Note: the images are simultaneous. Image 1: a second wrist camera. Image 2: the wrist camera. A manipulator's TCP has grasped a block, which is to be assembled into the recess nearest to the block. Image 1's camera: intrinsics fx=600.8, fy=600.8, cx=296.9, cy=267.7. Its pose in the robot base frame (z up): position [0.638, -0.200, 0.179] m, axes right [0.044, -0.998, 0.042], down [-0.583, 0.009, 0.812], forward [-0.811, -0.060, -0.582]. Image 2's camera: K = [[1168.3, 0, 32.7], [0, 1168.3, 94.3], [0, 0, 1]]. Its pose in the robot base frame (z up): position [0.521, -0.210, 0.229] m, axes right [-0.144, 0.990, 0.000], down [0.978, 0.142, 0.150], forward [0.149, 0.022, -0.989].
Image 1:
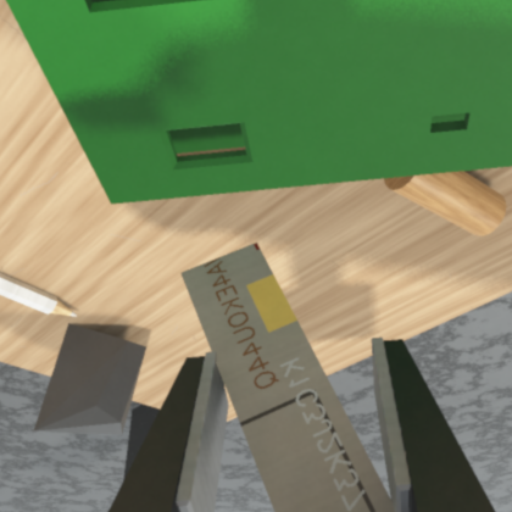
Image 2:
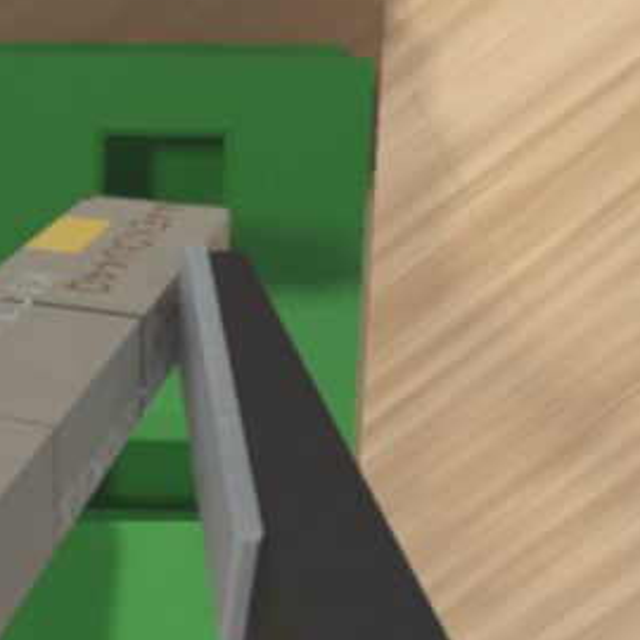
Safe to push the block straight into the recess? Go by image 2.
Not yet. Tilt the block's rear end 21° right, pivoting on its tip. Shift the block 4.2 mm right. Then push it straight in.
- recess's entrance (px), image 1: (207, 146)
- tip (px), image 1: (222, 268)
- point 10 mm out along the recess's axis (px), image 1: (204, 181)
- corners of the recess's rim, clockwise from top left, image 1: (165, 134), (239, 126), (246, 158), (176, 165)
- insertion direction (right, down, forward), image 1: [-0.04, -0.81, 0.58]
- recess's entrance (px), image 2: (165, 172)
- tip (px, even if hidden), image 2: (158, 238)
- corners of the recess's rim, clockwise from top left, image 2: (105, 137), (226, 138), (224, 207), (103, 206)
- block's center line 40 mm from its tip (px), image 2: (3, 405)
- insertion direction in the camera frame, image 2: [0.00, -0.15, 0.99]
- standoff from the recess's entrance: 31.5 mm
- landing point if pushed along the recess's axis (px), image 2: (131, 170)
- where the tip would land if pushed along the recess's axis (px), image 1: (227, 145)
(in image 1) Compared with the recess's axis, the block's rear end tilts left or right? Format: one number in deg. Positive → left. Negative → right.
-20
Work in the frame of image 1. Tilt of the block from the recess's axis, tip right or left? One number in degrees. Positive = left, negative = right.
20
